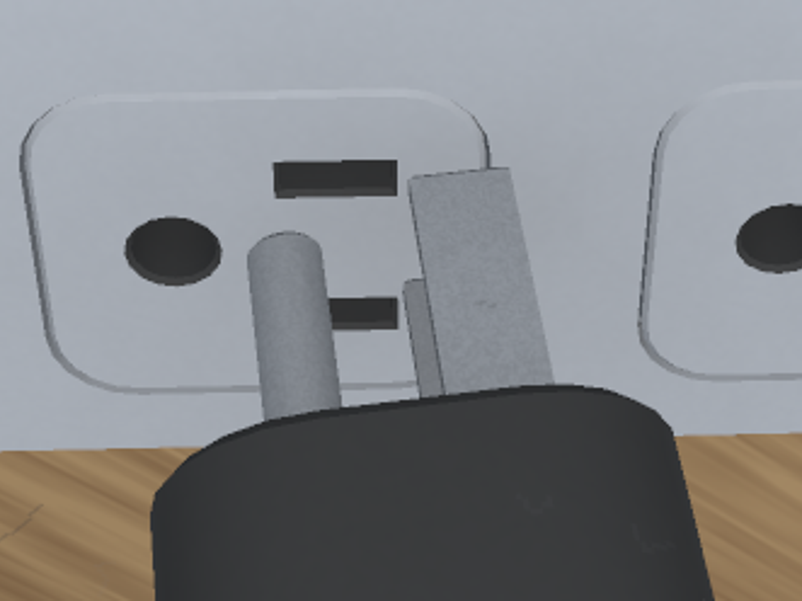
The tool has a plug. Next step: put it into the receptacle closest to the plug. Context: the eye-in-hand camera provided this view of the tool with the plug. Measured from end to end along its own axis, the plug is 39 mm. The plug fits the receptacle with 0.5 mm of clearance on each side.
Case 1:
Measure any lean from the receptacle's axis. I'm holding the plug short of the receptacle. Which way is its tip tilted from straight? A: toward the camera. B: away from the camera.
A
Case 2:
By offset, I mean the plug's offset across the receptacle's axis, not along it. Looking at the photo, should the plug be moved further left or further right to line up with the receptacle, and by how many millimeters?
Further left, 7 mm
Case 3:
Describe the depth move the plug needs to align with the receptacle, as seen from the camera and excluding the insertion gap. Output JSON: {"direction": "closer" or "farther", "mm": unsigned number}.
{"direction": "farther", "mm": 5}
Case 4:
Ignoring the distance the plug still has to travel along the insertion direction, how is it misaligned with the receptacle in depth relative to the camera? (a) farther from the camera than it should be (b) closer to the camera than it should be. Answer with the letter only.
b
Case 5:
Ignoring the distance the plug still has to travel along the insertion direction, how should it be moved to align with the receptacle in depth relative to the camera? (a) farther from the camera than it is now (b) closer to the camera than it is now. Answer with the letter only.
a
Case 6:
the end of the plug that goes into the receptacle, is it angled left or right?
left
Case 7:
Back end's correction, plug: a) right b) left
b
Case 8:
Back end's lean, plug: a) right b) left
a
